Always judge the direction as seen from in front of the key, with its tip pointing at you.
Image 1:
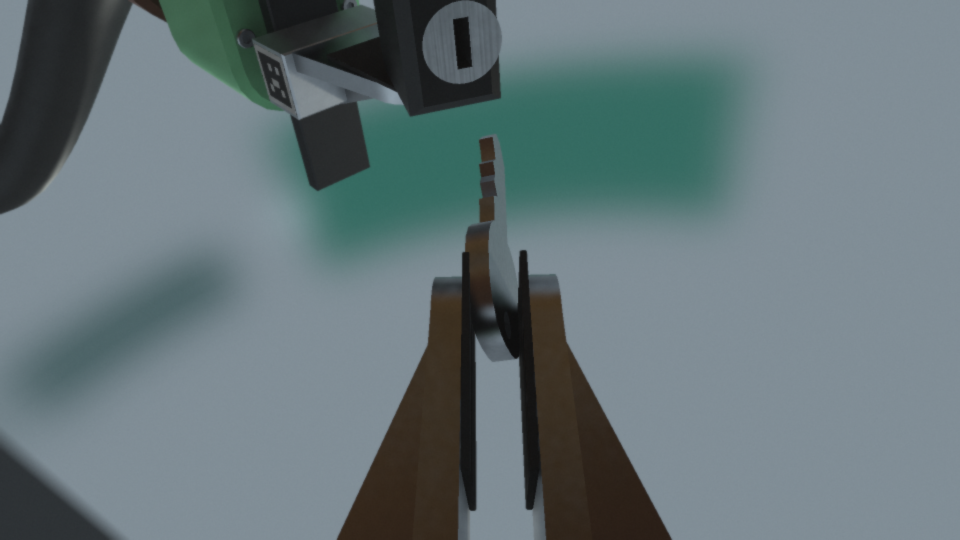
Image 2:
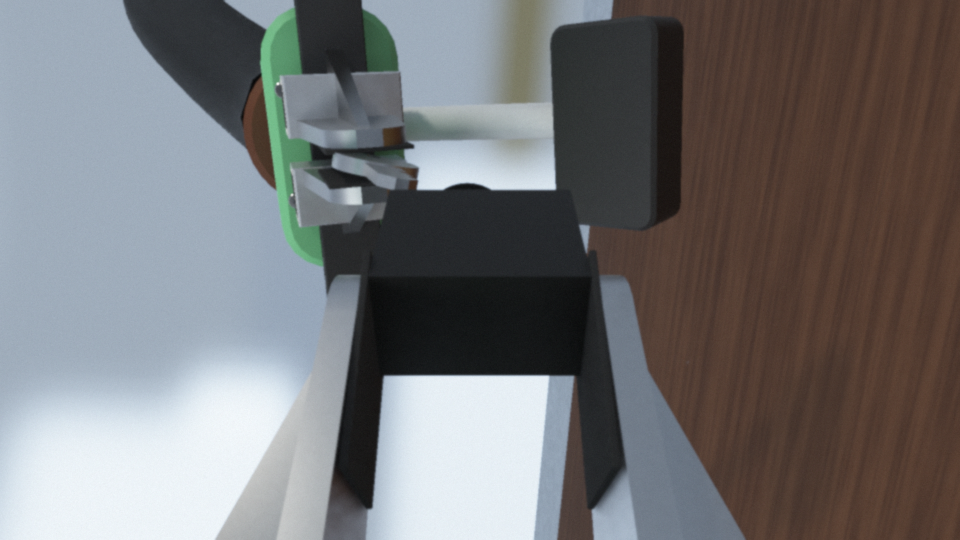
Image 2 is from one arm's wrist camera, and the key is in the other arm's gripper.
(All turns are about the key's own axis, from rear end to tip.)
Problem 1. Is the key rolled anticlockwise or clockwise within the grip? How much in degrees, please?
14.1 degrees clockwise
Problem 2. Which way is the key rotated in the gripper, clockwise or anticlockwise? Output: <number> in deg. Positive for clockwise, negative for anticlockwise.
14.1
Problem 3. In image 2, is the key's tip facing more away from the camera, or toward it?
Toward
